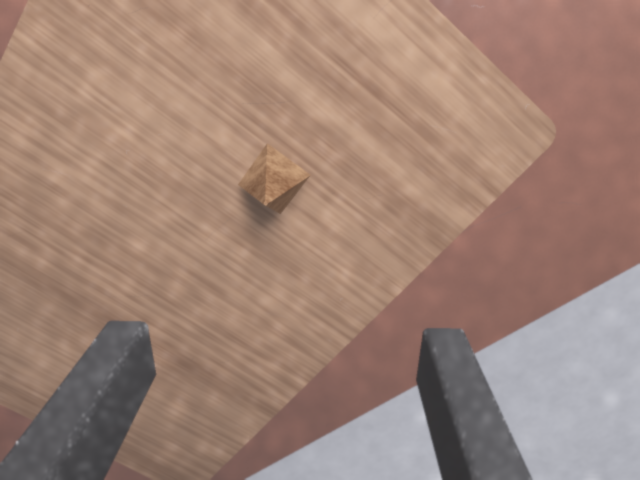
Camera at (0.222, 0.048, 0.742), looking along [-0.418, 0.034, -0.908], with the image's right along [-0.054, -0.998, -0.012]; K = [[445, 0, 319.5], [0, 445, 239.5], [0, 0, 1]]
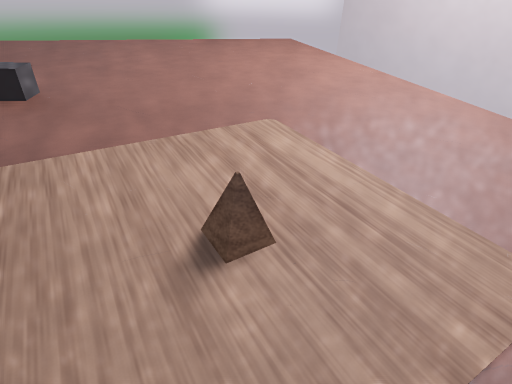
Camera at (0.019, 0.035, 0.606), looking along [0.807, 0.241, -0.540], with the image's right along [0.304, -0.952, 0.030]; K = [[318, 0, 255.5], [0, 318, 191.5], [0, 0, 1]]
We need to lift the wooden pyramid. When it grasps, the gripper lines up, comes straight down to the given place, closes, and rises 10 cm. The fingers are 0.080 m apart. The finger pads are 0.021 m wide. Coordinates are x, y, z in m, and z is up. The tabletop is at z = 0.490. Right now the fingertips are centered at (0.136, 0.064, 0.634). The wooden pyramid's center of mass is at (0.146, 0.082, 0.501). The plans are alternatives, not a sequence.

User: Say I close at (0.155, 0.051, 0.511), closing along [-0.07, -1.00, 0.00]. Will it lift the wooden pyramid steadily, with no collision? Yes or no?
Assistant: No

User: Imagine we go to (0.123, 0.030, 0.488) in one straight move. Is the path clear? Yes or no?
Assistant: No

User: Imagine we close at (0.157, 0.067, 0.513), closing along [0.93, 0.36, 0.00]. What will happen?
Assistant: A finger catches its edge, and pushes it aside.
